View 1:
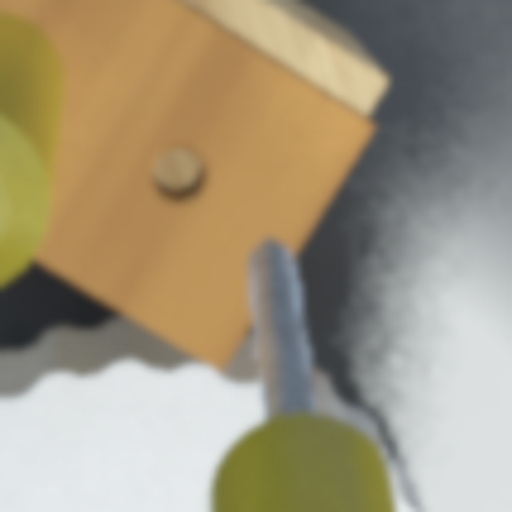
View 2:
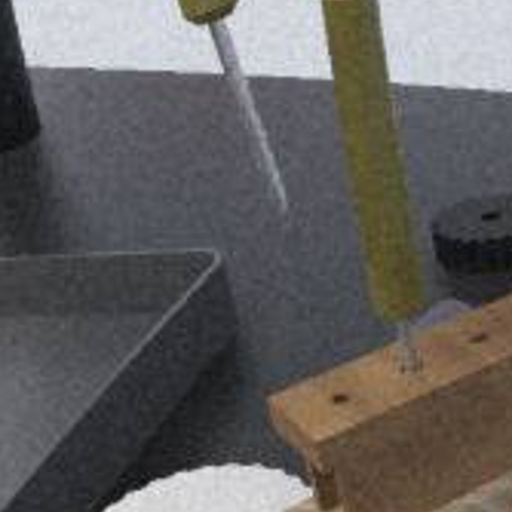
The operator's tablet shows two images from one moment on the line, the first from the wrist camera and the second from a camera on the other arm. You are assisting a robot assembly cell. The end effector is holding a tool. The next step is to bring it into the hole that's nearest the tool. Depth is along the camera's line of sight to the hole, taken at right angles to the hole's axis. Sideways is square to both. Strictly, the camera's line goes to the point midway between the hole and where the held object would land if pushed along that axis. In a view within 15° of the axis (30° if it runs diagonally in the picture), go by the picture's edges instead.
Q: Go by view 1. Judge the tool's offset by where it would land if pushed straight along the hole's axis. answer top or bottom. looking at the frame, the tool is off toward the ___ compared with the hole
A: top

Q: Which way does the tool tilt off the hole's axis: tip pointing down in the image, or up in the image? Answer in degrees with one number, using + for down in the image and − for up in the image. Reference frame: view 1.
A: -11
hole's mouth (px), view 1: [178, 175]
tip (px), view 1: [268, 239]
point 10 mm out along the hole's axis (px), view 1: [181, 194]
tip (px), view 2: [289, 226]
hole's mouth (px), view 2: [341, 397]
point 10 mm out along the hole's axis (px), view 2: [330, 348]
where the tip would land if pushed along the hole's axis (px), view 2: [330, 411]
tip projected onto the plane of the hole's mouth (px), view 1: [243, 165]

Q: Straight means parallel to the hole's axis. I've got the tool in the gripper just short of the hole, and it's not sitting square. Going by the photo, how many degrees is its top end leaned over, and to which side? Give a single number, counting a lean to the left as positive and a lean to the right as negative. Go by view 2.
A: 9°
